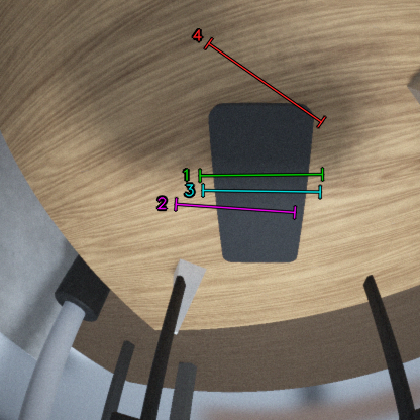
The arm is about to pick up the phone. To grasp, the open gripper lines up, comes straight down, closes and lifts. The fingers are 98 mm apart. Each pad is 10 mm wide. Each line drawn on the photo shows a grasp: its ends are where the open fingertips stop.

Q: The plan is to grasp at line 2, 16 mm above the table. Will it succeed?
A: No
